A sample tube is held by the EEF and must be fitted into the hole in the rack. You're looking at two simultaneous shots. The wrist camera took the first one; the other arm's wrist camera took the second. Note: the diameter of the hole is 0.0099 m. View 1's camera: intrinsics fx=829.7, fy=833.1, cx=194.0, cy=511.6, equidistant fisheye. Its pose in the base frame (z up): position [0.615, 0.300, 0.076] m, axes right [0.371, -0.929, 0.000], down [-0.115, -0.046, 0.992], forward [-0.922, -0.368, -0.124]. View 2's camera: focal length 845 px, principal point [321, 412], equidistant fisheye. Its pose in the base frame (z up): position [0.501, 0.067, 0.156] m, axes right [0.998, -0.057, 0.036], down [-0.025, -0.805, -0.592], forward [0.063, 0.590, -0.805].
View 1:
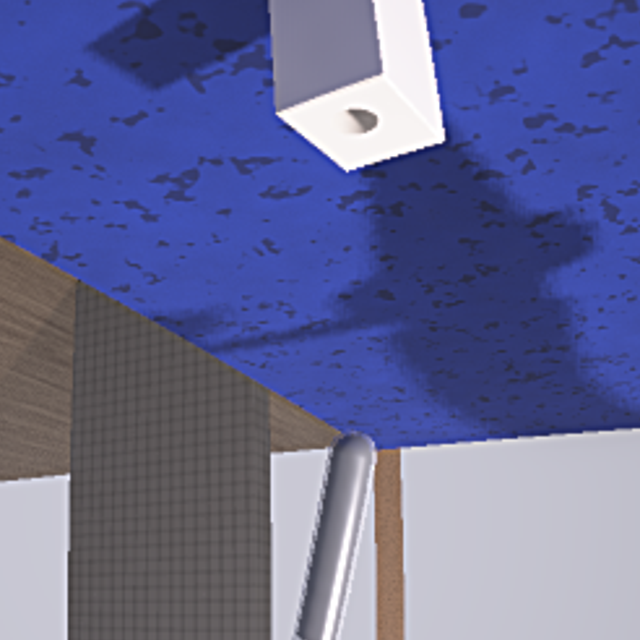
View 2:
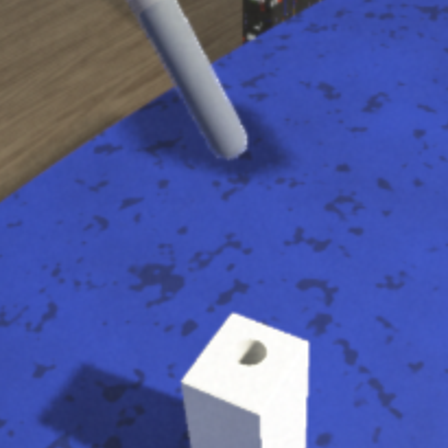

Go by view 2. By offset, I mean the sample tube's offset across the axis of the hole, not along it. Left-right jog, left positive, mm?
-1.5 mm
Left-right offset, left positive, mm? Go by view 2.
1.5 mm
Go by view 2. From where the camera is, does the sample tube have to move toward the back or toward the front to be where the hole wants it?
front
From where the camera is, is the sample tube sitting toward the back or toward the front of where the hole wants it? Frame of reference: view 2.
back
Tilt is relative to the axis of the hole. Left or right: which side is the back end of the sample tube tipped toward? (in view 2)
Left
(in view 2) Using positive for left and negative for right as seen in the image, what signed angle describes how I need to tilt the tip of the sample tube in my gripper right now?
21.7°
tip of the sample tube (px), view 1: [356, 430]
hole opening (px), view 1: [354, 122]
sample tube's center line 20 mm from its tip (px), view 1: [336, 539]
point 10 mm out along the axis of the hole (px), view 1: [358, 163]
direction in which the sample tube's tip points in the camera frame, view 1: [0.15, -0.96, -0.22]
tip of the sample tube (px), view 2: [235, 154]
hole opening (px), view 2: [249, 352]
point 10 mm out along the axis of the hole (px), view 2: [248, 327]
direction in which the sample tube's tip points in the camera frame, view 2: [0.34, 0.55, 0.76]
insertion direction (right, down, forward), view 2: [-0.04, 0.59, 0.80]
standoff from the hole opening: 64.0 mm
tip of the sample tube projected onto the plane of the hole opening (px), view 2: [243, 344]
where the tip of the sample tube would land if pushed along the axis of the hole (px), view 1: [337, 122]
